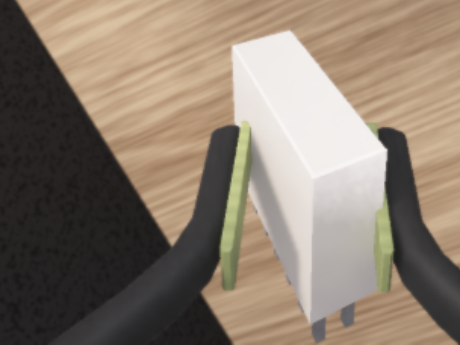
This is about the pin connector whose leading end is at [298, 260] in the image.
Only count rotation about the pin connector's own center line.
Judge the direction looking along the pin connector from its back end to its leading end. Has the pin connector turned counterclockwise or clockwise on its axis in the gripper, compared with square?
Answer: Counterclockwise
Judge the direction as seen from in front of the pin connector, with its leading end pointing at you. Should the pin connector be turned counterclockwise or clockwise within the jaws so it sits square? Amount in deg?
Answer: Counterclockwise, 27 degrees
